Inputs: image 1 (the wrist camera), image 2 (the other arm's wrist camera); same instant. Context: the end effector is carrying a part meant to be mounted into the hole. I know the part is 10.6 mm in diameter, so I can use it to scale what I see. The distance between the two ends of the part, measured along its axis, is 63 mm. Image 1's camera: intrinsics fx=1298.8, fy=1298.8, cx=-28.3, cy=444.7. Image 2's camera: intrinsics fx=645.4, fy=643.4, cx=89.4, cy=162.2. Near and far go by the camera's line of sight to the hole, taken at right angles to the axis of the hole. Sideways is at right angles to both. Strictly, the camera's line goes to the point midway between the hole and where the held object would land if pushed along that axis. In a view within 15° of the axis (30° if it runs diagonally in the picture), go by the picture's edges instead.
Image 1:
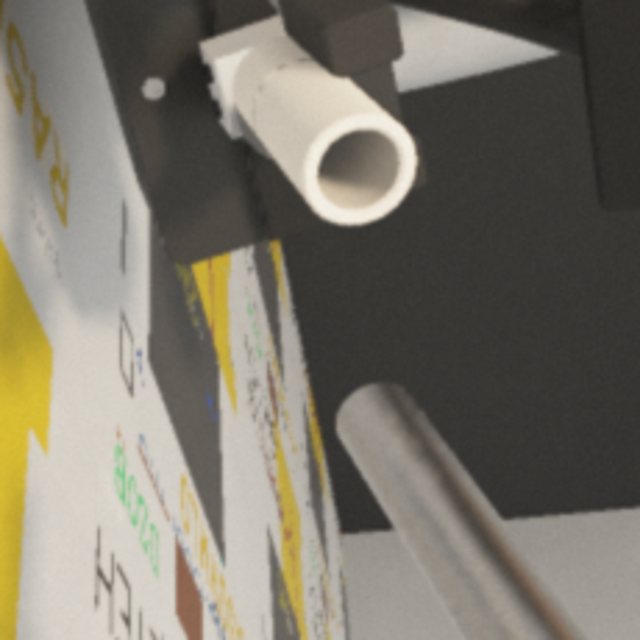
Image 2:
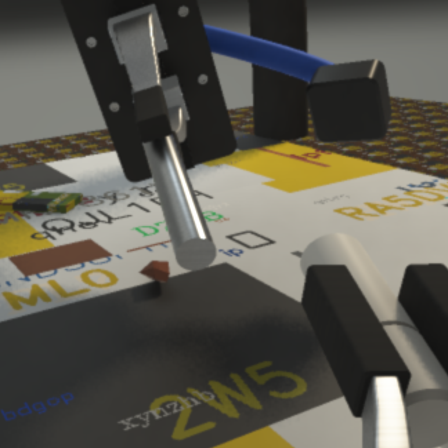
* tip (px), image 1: (375,417)
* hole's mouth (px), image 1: (359,171)
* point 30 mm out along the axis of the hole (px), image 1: (435,254)
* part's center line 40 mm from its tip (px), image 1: (501,605)
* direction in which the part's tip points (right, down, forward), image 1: [-0.08, -0.52, 0.85]
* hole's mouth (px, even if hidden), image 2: (331,258)
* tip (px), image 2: (196,254)
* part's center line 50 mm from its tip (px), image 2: (164,159)
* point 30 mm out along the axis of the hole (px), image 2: (295,194)
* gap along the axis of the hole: 11.5 mm
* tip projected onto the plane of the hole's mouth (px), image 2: (203,282)
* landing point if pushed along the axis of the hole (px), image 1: (351,379)
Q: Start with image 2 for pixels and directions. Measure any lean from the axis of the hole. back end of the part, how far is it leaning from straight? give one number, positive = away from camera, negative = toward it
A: -3.4°
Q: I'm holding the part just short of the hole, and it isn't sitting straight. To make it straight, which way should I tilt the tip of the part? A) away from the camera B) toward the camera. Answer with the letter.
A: B
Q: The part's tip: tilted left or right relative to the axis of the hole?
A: right
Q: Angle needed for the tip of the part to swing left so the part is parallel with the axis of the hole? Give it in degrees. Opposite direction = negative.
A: 2.2
